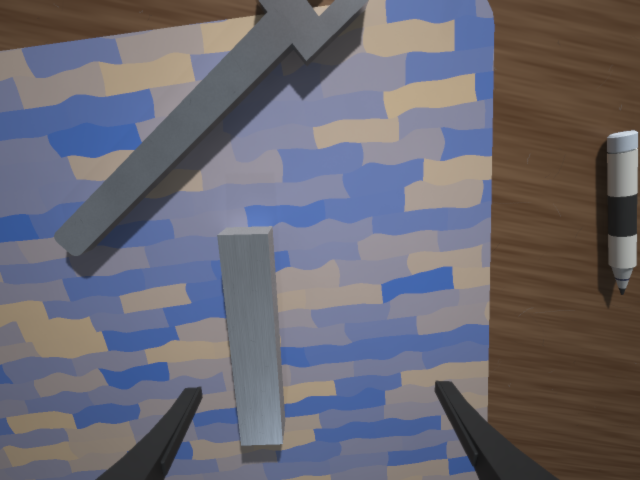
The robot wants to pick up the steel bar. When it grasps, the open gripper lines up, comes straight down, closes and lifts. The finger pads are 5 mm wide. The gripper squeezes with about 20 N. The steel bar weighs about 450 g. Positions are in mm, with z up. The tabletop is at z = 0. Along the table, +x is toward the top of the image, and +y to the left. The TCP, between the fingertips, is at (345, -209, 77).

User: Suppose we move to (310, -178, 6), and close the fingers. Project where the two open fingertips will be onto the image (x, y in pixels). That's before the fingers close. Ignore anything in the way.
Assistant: (198, 355) and (334, 352)

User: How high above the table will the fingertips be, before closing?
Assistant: 6 mm

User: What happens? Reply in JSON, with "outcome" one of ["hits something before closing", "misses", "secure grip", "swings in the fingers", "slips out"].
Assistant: {"outcome": "secure grip"}

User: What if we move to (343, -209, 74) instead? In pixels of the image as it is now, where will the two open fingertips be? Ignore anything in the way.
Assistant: (205, 391) and (431, 385)

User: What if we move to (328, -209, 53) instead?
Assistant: (224, 386) and (410, 381)
